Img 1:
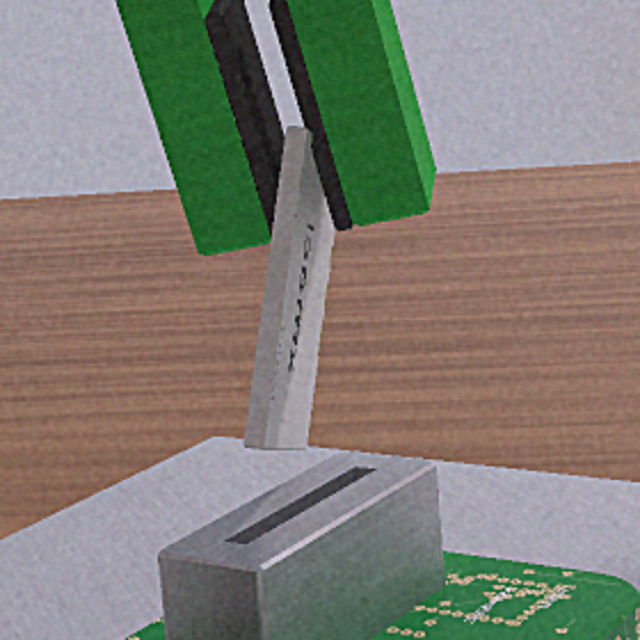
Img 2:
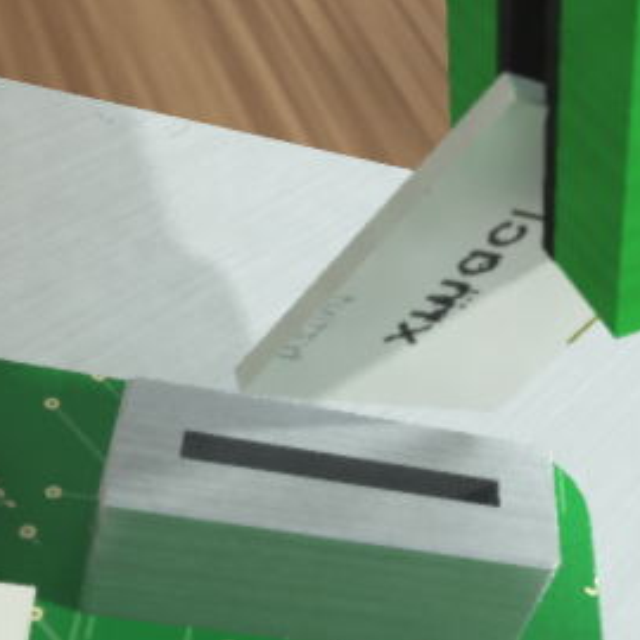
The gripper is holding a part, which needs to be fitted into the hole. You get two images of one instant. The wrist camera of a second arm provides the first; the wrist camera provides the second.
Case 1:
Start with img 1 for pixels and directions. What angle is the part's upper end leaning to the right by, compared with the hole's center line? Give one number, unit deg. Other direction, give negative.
13
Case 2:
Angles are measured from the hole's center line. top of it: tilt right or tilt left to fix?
left
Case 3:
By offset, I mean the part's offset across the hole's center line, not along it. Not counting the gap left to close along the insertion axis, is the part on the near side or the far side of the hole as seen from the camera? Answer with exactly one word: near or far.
far
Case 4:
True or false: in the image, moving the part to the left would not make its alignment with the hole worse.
False
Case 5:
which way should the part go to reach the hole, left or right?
right
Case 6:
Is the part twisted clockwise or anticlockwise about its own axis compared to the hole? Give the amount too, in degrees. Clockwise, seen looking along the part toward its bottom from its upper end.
23° anticlockwise
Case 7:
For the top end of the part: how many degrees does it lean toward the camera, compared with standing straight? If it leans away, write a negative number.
-15°
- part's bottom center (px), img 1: (276, 448)
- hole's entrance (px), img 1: (303, 503)
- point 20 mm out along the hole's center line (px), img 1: (287, 312)
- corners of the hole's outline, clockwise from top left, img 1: (223, 541), (355, 466), (377, 469), (246, 544)
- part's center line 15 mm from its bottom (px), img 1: (295, 304)
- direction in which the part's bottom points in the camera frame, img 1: [-0.13, 0.98, -0.15]
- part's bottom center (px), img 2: (372, 394)
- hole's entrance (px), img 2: (346, 469)
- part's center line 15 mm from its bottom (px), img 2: (489, 279)
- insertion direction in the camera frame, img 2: [-0.34, 0.73, 0.59]
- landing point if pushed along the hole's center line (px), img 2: (357, 438)
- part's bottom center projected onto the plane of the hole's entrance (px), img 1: (280, 497)
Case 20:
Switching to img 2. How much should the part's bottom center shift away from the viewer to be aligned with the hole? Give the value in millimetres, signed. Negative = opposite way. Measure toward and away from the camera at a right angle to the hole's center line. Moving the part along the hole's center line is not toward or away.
-3
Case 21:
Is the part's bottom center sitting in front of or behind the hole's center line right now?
behind
